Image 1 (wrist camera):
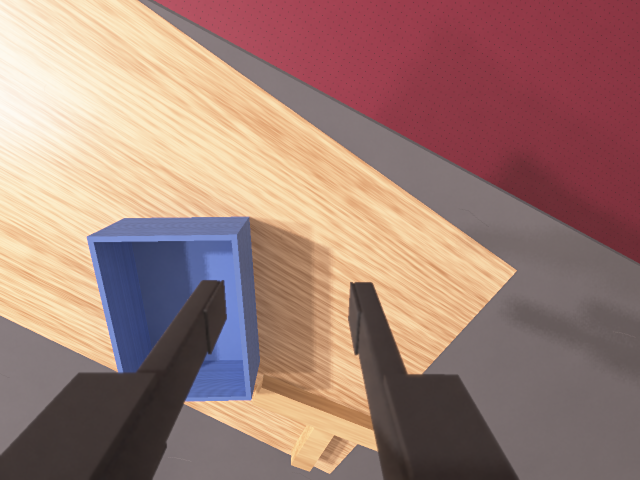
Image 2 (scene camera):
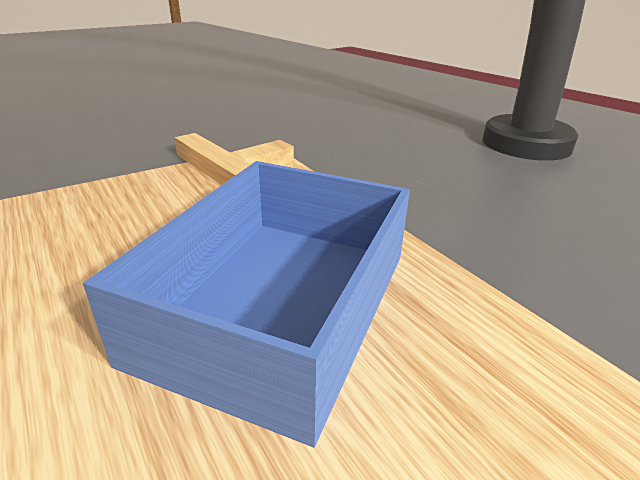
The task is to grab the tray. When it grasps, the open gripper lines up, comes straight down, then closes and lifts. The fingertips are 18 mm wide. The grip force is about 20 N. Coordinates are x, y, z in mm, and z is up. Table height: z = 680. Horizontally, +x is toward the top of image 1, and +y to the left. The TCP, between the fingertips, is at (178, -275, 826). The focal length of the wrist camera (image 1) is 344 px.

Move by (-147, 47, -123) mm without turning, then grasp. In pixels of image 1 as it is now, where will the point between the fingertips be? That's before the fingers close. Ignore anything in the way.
(249, 380)

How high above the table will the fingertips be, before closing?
23 mm

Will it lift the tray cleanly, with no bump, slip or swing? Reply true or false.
false
